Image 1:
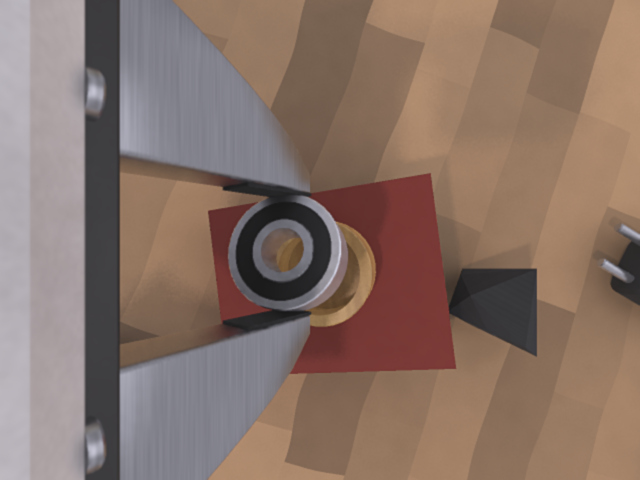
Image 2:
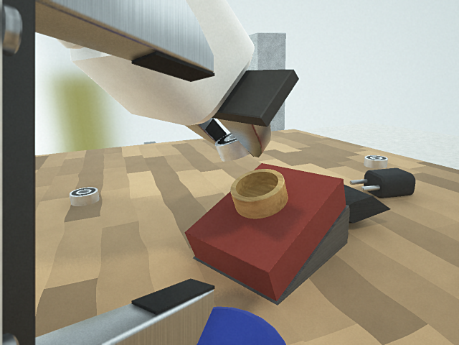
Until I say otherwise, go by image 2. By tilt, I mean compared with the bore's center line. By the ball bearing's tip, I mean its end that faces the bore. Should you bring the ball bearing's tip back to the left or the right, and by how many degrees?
The left, 7°
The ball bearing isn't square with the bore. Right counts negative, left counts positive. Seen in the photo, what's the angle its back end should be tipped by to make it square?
-7°
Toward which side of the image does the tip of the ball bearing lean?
Right
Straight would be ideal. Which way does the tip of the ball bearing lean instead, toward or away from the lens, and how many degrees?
Toward the lens, 11°
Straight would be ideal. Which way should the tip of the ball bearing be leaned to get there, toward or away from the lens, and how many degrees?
Away from the lens, 11°
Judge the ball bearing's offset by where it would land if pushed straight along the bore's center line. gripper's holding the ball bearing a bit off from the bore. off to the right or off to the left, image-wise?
to the left
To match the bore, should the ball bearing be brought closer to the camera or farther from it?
Closer
